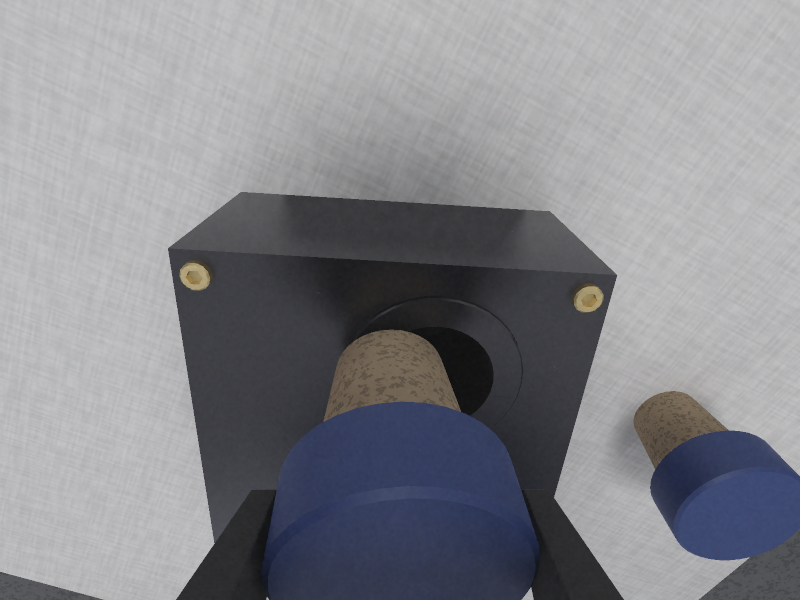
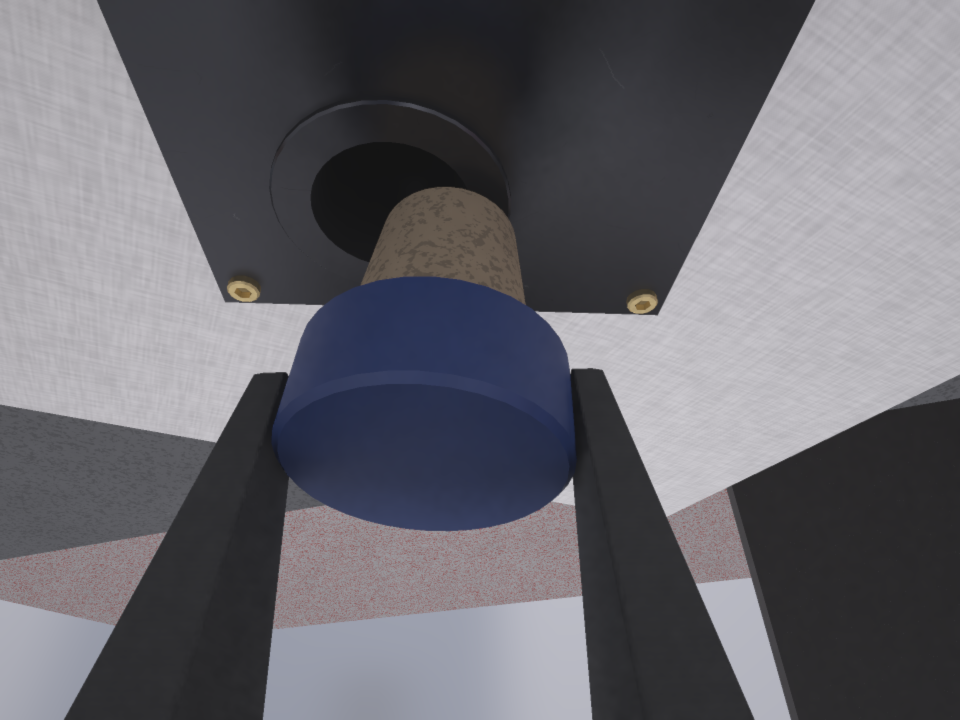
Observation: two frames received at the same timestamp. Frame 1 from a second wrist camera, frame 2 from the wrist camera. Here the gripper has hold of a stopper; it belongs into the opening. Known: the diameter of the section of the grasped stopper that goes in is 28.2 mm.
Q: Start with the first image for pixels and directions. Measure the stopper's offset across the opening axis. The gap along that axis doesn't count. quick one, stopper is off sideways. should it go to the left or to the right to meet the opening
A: to the right

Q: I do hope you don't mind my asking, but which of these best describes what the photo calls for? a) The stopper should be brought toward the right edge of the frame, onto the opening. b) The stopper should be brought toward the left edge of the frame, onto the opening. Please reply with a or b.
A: a

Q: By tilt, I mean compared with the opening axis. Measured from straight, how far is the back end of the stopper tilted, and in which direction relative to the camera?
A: 5°, away from the camera

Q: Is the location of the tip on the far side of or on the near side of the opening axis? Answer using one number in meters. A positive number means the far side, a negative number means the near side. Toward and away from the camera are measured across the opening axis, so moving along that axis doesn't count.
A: -0.0048

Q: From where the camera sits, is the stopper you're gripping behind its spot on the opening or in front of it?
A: In front

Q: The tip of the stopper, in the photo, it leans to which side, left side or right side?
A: left

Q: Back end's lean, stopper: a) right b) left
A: a

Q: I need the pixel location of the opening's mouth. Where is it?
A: x=433, y=379

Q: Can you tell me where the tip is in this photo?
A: x=389, y=373

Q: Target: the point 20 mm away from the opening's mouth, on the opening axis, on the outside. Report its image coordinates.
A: x=439, y=438

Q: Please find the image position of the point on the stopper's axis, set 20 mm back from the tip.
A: x=394, y=442

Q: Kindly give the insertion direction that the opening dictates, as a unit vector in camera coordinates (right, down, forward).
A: [0.00, -0.44, 0.90]

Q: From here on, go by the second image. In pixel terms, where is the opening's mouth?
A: x=392, y=211

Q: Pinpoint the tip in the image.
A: x=449, y=244

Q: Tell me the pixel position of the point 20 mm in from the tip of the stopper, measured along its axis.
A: x=440, y=324

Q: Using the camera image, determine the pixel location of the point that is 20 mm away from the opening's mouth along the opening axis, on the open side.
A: x=384, y=295

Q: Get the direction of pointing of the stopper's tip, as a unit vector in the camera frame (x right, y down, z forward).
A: [0.04, -0.76, 0.65]

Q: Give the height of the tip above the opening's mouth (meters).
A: 0.0039

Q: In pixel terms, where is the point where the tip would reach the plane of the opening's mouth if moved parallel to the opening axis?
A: x=449, y=229

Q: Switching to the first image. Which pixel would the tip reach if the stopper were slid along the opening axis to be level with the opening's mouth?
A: x=390, y=364

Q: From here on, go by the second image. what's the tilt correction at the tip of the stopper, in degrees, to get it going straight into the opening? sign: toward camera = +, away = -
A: +4°

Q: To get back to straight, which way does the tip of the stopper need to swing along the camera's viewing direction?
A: Toward the camera
